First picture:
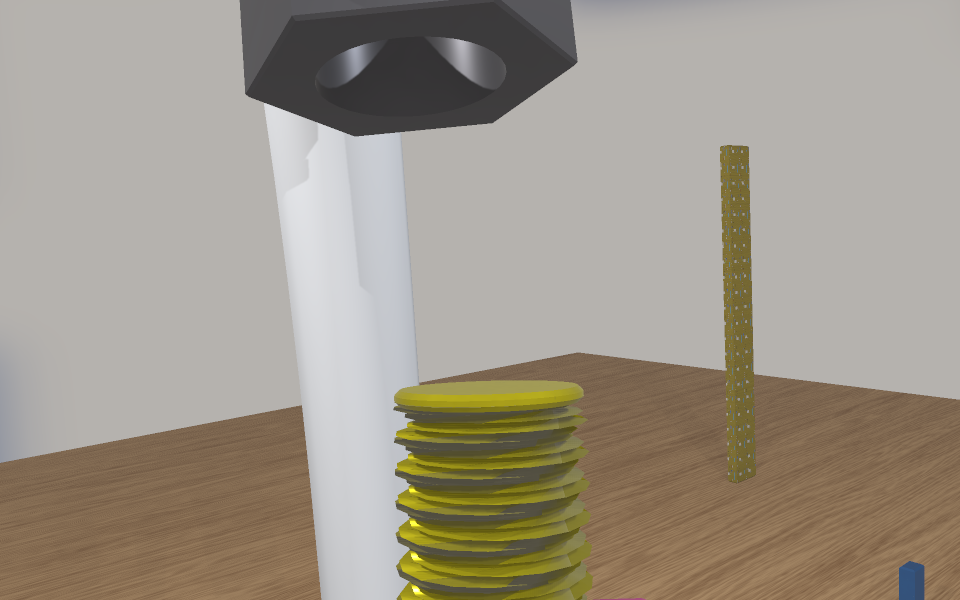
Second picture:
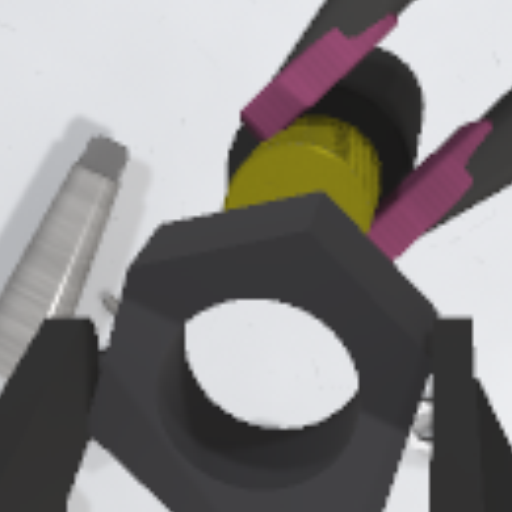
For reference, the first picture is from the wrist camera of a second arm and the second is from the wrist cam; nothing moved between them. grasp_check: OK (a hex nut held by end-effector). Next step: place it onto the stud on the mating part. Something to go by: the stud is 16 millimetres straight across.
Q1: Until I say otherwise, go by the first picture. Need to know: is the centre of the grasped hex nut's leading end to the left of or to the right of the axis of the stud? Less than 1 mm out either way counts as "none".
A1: Left
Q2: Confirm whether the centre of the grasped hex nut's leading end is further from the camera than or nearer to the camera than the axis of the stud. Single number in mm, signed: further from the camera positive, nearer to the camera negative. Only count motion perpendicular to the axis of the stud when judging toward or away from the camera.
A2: 4.7
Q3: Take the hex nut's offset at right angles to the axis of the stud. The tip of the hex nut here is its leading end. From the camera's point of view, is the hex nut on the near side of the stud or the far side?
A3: The far side.
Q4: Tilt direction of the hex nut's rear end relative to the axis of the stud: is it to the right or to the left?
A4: Left
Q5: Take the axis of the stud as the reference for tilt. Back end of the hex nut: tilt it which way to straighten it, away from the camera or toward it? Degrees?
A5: Toward the camera, 5°
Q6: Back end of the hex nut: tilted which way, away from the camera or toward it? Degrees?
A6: Away from the camera, 5°
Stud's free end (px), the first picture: [488, 386]
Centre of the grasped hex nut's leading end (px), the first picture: [411, 81]
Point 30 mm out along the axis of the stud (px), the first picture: [477, 24]
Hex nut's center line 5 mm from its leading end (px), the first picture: [407, 28]
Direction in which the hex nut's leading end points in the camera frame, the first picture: [0.10, 0.99, -0.13]
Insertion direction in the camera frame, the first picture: [0.03, 1.00, -0.04]
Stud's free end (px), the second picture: [295, 216]
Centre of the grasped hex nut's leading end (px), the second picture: [278, 341]
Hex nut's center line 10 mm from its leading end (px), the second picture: [263, 381]
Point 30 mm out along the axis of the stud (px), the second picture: [264, 267]
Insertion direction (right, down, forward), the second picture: [0.00, -0.24, 0.97]
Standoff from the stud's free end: 26.8 mm
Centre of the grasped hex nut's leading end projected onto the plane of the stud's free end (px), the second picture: [303, 285]
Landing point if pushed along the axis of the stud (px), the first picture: [420, 385]
